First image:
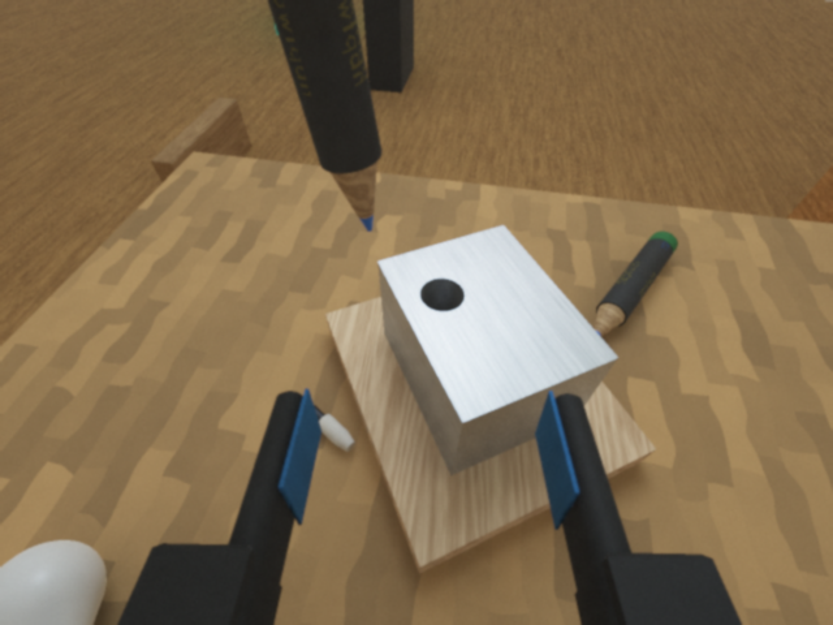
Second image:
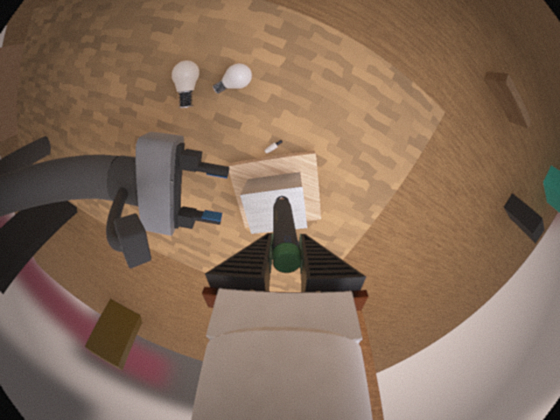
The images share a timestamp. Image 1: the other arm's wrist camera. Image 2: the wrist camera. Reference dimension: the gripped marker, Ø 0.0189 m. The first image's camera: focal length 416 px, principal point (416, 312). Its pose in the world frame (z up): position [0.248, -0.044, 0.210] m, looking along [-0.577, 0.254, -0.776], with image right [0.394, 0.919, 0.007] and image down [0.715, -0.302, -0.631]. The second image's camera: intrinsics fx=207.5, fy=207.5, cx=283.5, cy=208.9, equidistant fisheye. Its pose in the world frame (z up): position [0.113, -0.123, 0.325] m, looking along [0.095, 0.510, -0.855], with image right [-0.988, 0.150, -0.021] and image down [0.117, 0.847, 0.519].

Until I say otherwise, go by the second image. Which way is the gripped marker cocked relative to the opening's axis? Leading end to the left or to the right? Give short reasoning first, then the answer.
Leading end at (281, 197)
50 mm back along its center line: (283, 217)
If it were straight, that would be at (279, 222)
The difference has a component of 3.1 px to the right
At about 1.07 px/mm, that's 3.1 / 1.07 = 2.9 mm
Its back end leans asin(2.9 / 50) = 3° that way, so its leading end points to the left
Answer: Left
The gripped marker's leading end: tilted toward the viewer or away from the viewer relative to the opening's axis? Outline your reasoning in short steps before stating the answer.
If it were straight, the gripped marker would be seen about 28° from end-on
It's seen about 21° from end-on
Its back end leans 28 - 21 = 7° toward the viewer, so its leading end points away from the viewer
Answer: Away
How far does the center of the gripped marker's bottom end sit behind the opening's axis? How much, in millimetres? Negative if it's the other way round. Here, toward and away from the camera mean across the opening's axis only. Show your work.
The second image: leading end at (281, 197), opening at (282, 202)
The first image: leading end at (369, 229), opening at (442, 294)
Let g be the gap along the axis, d the offset away from the second image's camera, and s the offset to the right in the second image
s ≈ -1.4 mm
In the second image it looks -4.8 mm out along the axis: 0.49 g + 0.87 d = -4.8
In the first image it looks 20.3 mm out along the axis: 0.67 g + 0.22 d + 0.71 s = 20.3
Solving: g = 41.2 mm, d = -28.7 mm
Answer: -28.7
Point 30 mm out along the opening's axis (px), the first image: (446, 241)
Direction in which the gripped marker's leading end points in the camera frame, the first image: [0.12, 0.65, 0.75]
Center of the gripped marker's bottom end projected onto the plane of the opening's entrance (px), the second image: (282, 183)
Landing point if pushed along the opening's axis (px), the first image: (377, 306)
